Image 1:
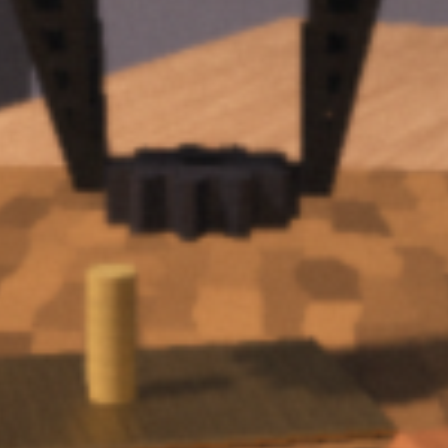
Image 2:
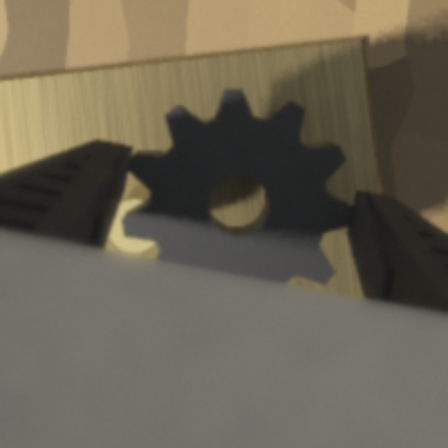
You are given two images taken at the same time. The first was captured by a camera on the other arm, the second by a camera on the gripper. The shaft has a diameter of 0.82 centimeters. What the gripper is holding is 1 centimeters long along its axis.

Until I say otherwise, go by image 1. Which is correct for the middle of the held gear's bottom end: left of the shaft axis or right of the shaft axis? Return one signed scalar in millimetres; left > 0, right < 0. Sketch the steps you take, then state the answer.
Leading end at (201, 217), shaft at (111, 270)
Gap along the axis ≈ 7.4 mm
Pushed straight on, it lands at (201, 260)
Its miss has a component of 90.2 px right
Scale that way ≈ 5.96 px/mm
Offset = 90.2 / 5.96 = 15.1 mm
So: -15.1
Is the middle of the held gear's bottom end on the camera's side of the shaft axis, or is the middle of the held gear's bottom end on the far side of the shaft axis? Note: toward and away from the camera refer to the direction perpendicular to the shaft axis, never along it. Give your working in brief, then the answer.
Leading end at (201, 217), shaft at (111, 270)
Gap along the axis ≈ 7.4 mm
Pushed straight on, it lands at (201, 260)
Its miss has a component of 9.9 px away from the camera
Scale that way ≈ 1.55 px/mm
Offset = 9.9 / 1.55 = 6.4 mm
So: far side
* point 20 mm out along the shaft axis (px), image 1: (110, 152)
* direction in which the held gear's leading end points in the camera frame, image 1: [0.01, 0.95, 0.31]
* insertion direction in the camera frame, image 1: [0.01, 0.95, 0.31]
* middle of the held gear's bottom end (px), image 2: (236, 198)
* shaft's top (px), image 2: (134, 226)
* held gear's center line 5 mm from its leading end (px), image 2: (237, 202)
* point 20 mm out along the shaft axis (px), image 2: (124, 248)
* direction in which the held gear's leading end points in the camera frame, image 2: [-0.05, 0.02, 1.00]
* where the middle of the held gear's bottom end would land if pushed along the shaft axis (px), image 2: (234, 192)
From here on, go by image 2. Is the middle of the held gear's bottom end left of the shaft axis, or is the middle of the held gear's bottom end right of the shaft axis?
right
